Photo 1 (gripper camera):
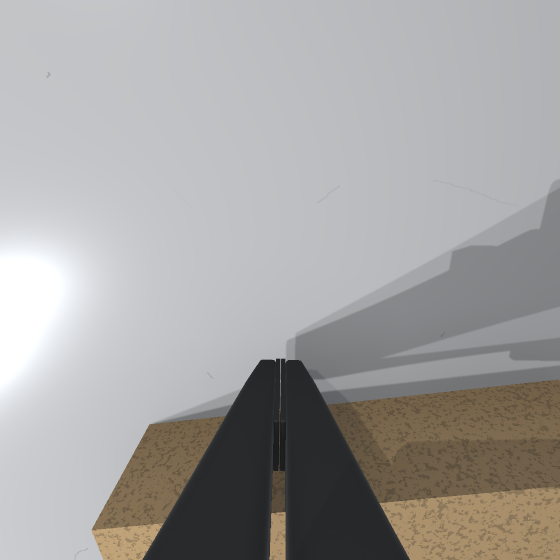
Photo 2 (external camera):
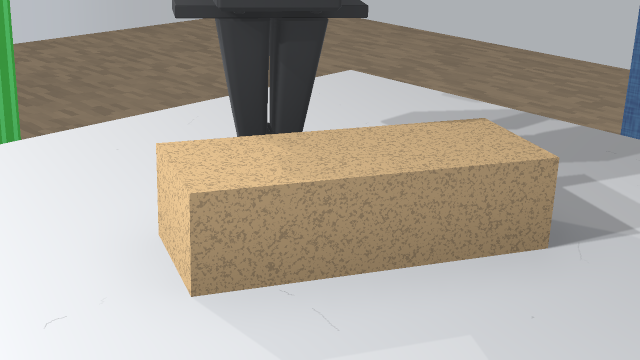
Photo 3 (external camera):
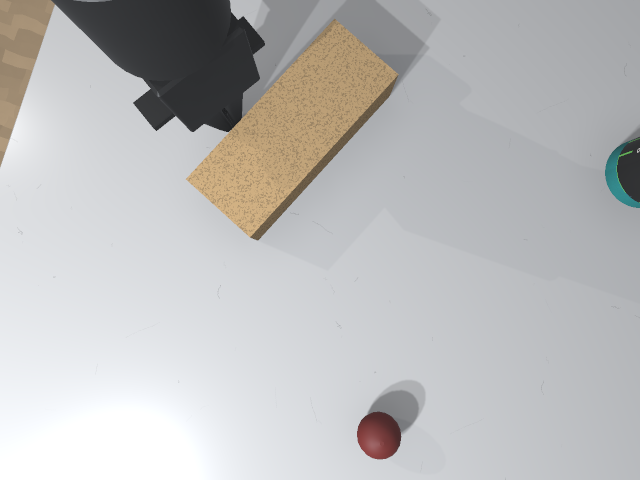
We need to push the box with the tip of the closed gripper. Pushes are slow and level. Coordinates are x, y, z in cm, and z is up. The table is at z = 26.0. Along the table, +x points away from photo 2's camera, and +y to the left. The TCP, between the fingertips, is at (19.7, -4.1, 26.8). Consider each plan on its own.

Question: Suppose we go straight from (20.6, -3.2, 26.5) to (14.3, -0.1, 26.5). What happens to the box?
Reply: It slides, and turns counterclockwise by about 15° (seen from above).

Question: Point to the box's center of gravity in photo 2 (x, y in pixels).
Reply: (355, 196)

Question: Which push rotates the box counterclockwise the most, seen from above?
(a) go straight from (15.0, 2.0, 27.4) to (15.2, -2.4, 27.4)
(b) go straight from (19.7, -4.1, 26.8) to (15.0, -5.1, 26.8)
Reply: (b)

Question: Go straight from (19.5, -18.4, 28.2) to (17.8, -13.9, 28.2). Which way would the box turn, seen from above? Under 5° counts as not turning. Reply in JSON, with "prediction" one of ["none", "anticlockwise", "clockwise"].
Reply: {"prediction": "none"}

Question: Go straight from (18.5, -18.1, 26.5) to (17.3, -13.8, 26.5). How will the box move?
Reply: It slides along with almost no turn.
